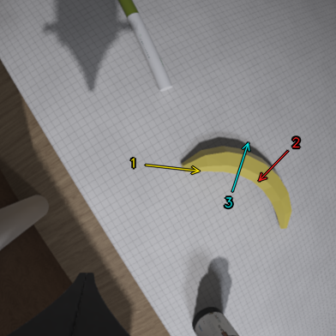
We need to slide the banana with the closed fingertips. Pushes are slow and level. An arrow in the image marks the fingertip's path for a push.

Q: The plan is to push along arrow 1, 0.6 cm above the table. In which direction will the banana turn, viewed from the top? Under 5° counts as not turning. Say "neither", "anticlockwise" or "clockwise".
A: neither
